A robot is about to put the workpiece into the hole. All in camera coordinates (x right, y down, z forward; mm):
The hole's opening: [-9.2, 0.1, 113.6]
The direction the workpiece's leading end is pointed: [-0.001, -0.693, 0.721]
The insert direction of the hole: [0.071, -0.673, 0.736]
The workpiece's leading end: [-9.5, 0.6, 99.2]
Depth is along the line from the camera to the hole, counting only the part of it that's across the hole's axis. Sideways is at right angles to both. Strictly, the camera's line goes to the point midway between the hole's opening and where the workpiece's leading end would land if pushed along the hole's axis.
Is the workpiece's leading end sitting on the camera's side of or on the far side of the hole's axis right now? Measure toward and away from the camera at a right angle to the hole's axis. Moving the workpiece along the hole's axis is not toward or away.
Camera's side
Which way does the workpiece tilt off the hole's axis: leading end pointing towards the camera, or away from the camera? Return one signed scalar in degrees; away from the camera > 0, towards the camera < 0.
-1
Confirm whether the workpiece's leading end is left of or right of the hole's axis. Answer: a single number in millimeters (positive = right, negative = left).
-1.4
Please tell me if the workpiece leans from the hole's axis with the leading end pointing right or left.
Left
